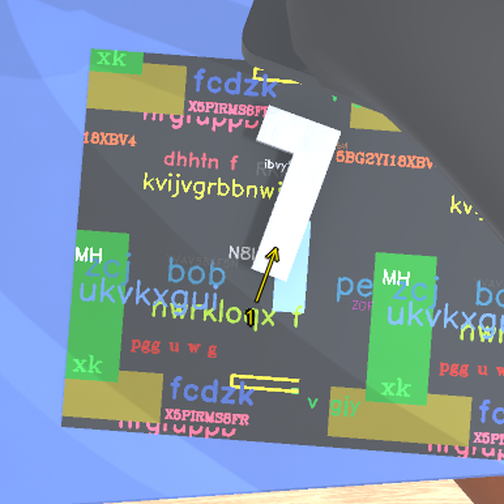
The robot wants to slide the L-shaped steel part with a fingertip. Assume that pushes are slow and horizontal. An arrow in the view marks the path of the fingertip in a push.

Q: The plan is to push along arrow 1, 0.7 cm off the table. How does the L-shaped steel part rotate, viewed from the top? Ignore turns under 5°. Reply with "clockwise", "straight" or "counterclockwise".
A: straight
